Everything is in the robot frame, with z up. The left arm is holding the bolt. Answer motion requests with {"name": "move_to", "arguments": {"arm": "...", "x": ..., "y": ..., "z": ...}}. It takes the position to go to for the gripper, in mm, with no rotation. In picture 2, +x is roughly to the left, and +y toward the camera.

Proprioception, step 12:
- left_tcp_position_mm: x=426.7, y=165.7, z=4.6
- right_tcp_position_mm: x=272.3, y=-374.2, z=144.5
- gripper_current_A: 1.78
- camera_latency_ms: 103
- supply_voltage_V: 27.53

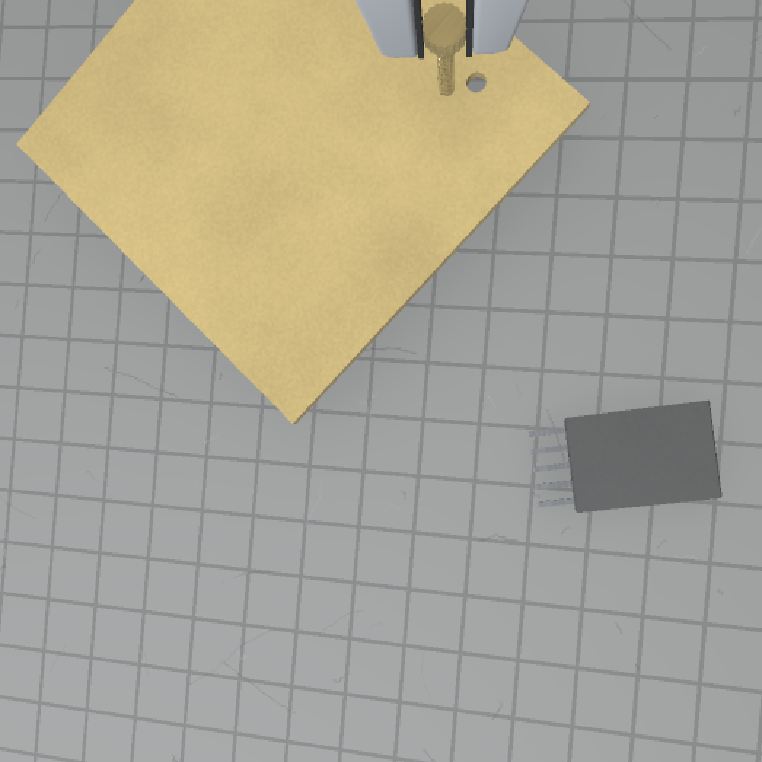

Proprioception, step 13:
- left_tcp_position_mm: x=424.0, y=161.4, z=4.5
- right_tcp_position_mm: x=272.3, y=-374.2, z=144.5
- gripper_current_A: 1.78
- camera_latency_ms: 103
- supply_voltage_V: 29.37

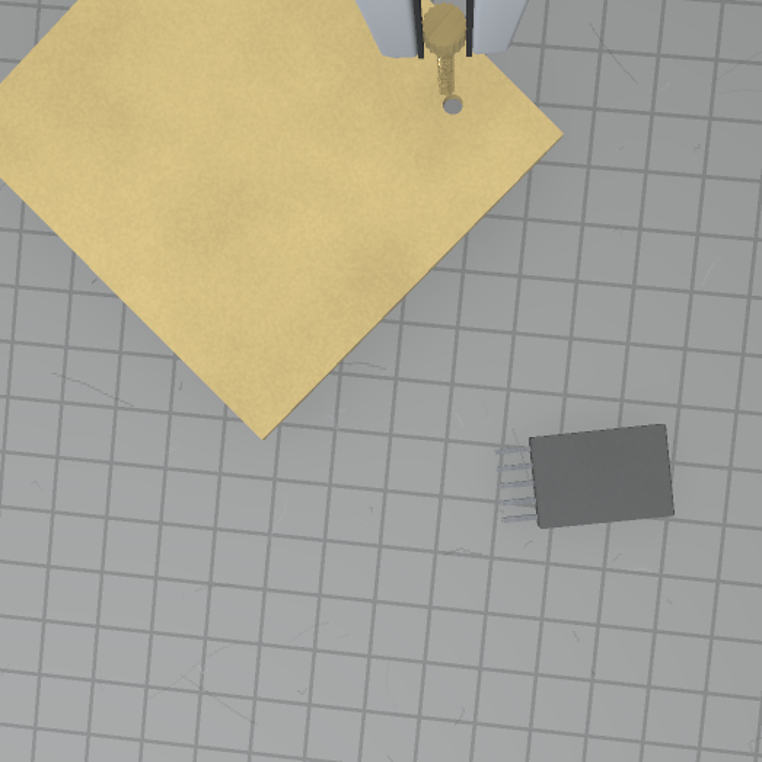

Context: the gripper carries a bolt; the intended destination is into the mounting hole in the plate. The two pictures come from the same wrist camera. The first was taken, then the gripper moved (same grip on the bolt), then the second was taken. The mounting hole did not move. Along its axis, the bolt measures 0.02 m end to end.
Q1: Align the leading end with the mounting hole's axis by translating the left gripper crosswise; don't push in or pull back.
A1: {"name": "move_to", "arguments": {"arm": "left", "x": 422.8, "y": 163.8, "z": 4.5}}
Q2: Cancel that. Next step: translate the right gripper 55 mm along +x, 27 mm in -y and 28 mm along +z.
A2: {"name": "move_to", "arguments": {"arm": "right", "x": 327.3, "y": -401.2, "z": 172.5}}
